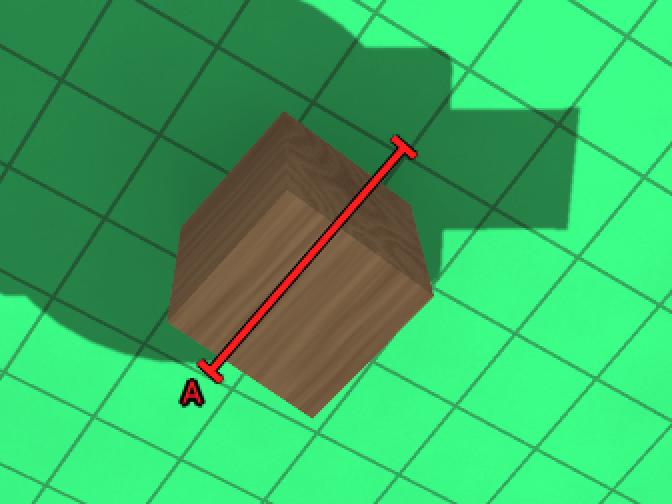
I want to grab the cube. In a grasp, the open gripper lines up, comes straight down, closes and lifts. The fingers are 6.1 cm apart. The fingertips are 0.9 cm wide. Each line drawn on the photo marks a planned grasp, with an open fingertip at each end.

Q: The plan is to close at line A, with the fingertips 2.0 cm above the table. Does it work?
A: Yes
